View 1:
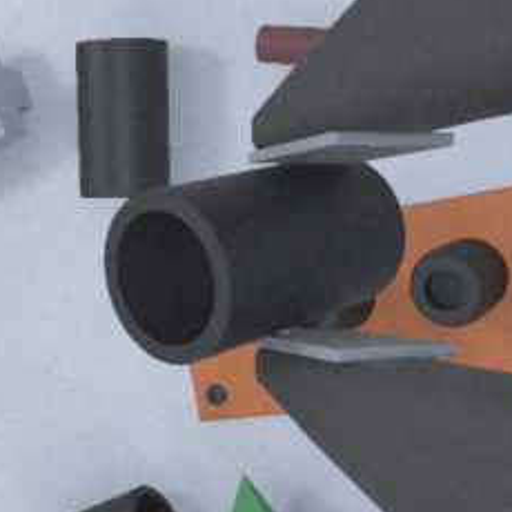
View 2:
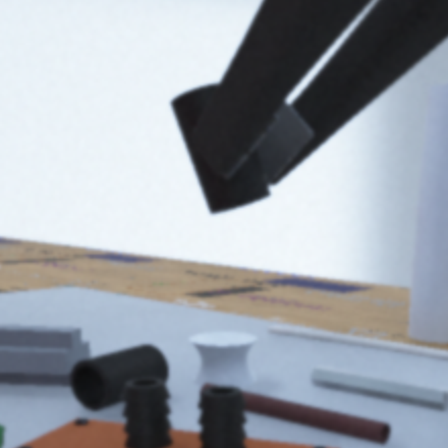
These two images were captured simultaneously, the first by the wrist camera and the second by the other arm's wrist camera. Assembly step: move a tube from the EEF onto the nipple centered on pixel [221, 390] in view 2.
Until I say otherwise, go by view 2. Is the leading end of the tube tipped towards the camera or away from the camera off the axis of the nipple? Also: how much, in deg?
Towards, 6.1°

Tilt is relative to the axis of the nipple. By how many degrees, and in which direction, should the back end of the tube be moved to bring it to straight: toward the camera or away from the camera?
6.1°, toward the camera

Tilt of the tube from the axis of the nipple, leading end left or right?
Right

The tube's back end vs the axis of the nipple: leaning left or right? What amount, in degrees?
Left, 18.9°

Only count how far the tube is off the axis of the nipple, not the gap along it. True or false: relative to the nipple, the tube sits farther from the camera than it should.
True

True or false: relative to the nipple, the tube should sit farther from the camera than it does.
False
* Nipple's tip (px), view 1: (445, 290)
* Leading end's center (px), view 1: (341, 228)
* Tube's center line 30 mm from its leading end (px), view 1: (170, 276)
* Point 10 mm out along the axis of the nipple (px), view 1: (431, 298)
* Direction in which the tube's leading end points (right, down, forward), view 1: [0.74, -0.19, 0.64]
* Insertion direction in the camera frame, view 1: [0.49, -0.11, 0.86]
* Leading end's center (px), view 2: (241, 205)
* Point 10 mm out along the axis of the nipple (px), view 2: (220, 357)
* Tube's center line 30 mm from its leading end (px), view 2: (203, 98)
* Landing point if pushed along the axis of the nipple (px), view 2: (244, 378)
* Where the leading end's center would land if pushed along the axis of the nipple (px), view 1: (435, 205)
